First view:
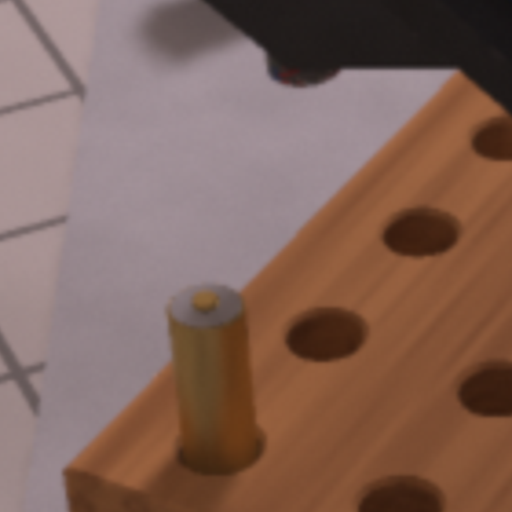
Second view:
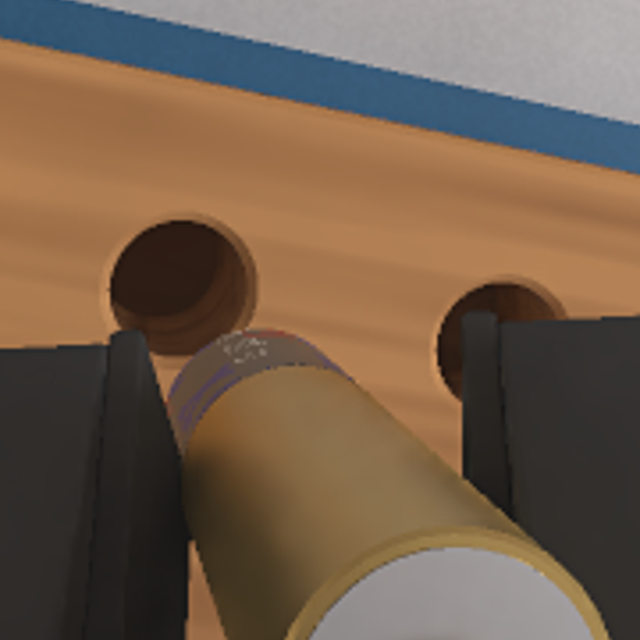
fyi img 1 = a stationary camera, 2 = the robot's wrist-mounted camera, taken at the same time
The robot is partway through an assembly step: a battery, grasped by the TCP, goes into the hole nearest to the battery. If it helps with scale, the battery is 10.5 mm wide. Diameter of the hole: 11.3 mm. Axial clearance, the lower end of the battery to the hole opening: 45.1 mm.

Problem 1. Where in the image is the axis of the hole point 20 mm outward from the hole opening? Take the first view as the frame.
(316, 220)
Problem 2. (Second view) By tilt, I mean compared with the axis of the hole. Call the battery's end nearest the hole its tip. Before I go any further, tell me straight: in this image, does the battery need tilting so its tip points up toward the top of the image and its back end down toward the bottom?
Yes
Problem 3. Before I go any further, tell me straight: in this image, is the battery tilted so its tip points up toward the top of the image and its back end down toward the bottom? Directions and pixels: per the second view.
No
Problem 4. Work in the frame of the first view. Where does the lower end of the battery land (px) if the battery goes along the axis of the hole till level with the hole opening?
(325, 335)
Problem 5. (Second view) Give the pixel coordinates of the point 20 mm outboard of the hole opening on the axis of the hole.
(208, 335)
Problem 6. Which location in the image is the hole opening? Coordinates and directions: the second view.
(179, 290)
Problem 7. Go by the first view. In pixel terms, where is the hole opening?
(324, 333)
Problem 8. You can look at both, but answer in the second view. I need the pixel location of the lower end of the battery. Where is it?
(257, 424)
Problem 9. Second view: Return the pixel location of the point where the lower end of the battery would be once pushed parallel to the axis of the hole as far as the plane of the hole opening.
(176, 292)
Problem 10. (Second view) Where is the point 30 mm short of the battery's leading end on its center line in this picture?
(358, 578)
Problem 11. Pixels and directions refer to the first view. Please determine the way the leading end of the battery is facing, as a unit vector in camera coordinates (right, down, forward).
[0.07, 0.76, 0.65]
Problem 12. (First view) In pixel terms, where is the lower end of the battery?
(306, 67)
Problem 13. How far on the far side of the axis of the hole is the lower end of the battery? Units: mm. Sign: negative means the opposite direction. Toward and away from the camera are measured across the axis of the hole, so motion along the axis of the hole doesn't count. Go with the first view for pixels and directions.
-0.3
